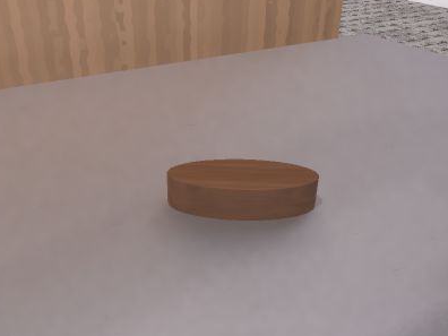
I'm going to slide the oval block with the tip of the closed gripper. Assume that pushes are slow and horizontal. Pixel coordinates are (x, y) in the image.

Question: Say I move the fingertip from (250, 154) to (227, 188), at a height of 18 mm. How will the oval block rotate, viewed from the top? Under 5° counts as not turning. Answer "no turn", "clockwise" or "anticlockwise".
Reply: anticlockwise
